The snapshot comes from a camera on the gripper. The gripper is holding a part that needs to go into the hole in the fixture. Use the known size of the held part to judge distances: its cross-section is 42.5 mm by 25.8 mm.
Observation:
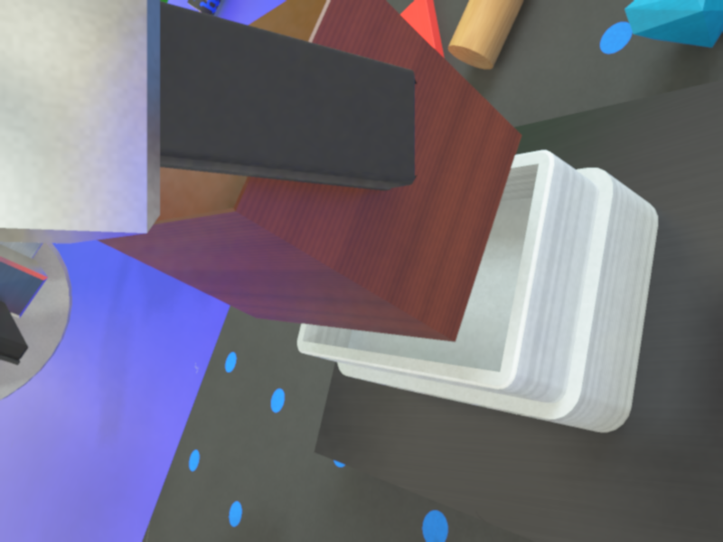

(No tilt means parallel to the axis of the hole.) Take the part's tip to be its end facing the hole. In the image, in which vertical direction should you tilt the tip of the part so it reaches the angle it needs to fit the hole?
Up
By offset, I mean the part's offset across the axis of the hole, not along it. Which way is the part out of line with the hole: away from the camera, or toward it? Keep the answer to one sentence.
It is out of line toward the camera.
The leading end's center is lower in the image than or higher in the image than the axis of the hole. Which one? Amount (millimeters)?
1.5 mm higher
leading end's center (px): [369, 241]
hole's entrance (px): [402, 266]
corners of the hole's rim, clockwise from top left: [337, 196], [539, 163], [500, 372], [302, 341]
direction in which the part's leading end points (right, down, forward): [0.70, 0.43, 0.56]
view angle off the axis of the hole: 50 degrees
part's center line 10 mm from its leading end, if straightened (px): [311, 216]
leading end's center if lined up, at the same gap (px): [350, 244]
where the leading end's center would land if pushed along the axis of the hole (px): [422, 263]
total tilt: 9 degrees
